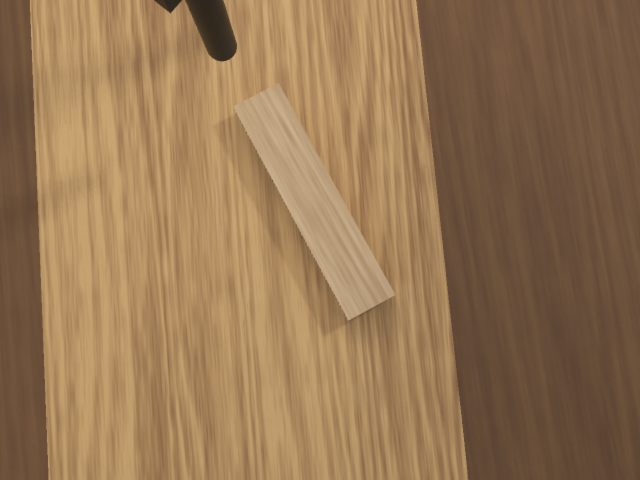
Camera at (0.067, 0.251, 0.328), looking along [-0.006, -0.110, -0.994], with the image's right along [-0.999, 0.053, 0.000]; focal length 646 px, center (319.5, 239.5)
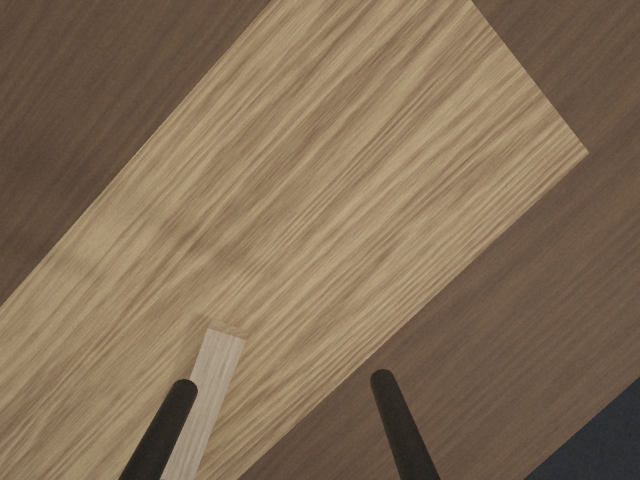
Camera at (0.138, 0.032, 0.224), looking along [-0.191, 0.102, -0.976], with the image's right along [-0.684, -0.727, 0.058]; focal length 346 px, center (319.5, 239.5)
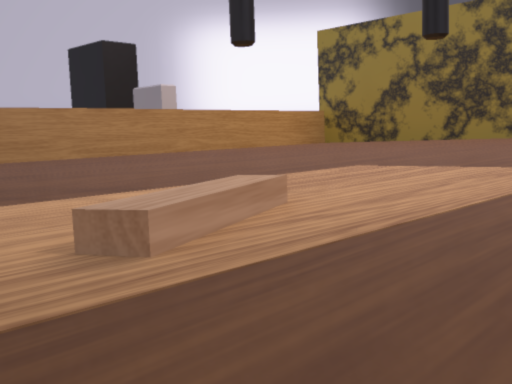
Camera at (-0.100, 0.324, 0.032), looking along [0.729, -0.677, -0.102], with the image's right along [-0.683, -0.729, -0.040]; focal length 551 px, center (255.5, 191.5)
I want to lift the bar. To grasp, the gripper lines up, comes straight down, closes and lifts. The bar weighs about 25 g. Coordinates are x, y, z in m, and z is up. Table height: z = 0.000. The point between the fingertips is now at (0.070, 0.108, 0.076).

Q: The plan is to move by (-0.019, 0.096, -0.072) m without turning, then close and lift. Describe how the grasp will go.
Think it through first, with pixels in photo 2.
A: Open fingertips: (154, 427) and (268, 420)
Their height above the table: 0.004 m
Way in: clear.
The fingers overlap it by 0.009 m from their tips.
Width at the pads: 0.026 m
Once gripped, the pads press on it about 15° from head-on.
Weight: about 25 g
Center of mass: (201, 404), 0.019 m horizontally from the middle of where it's gripped
The pads can hold that.
Answer: It's held firmly, and lifts cleanly.
